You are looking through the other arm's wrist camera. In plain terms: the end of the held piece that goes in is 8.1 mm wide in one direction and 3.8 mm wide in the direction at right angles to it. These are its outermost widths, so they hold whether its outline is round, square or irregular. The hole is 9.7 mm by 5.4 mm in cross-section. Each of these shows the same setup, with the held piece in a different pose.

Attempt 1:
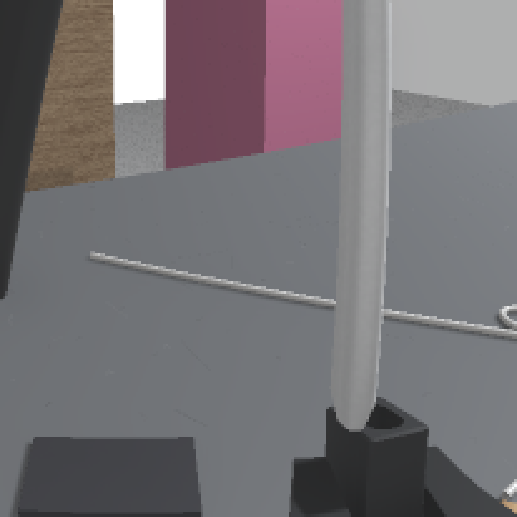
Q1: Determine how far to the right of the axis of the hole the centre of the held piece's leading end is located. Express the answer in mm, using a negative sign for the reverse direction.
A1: -3.3
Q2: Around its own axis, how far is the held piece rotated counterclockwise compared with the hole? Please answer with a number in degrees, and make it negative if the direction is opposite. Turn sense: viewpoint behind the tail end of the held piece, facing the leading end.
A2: -2
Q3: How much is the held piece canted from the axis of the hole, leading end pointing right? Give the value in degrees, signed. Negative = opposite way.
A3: -3
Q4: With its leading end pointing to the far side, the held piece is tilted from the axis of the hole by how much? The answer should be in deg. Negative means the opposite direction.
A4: +3
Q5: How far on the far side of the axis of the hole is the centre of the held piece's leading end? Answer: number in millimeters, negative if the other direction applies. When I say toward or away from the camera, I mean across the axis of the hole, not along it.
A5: -7.8
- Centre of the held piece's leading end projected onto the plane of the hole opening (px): (349, 439)

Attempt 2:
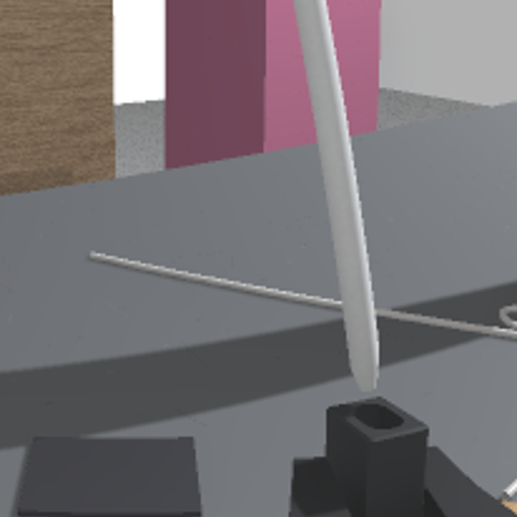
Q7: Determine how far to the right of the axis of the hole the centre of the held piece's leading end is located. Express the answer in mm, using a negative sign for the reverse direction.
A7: -1.2
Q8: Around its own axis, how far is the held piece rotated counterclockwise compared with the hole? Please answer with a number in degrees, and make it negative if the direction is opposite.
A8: -31
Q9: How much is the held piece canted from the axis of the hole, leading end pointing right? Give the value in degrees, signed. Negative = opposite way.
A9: +7
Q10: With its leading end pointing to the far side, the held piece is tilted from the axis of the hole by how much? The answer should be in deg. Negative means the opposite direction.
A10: +4
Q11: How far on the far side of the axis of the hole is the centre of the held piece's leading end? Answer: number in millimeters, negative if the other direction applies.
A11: +4.0
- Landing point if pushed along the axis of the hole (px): (367, 405)
